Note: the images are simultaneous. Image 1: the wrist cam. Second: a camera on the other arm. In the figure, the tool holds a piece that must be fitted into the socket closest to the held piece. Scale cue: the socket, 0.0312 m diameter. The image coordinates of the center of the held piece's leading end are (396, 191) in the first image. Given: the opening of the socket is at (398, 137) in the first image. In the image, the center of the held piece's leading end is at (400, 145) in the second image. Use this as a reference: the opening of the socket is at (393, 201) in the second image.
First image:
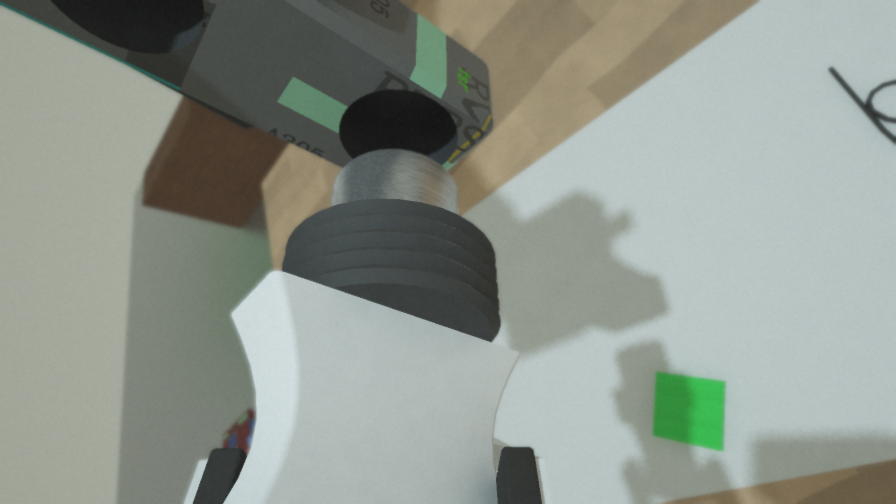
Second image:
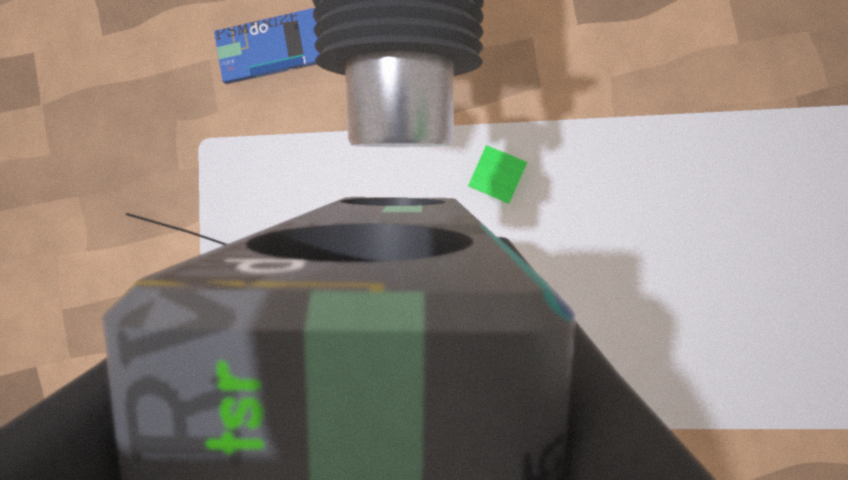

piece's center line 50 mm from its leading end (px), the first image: (385, 386)
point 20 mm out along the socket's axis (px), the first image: (395, 196)
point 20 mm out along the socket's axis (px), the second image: (393, 131)
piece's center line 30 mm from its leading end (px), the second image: (399, 35)
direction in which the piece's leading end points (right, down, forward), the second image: [0.00, 0.98, 0.18]
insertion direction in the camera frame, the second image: [-0.01, 0.99, 0.17]
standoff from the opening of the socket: 16.2 mm
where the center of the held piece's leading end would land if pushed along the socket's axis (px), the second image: (400, 200)
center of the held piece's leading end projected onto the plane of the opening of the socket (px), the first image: (399, 144)
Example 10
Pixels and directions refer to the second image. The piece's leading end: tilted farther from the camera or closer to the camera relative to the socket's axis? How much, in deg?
farther, 0.5 degrees
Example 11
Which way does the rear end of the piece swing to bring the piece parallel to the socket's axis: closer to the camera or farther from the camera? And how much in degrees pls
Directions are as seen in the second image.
farther, 0.5 degrees
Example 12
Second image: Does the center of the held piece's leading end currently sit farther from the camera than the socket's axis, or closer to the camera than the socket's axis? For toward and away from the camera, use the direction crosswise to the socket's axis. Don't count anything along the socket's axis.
farther
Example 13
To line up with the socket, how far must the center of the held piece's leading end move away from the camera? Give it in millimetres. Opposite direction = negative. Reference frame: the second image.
-1.5
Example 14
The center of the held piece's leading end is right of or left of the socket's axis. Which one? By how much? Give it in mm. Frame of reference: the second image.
right, 2.2 mm
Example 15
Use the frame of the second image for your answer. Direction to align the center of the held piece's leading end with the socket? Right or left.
left
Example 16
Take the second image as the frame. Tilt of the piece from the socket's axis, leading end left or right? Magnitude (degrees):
right, 1.0 degrees
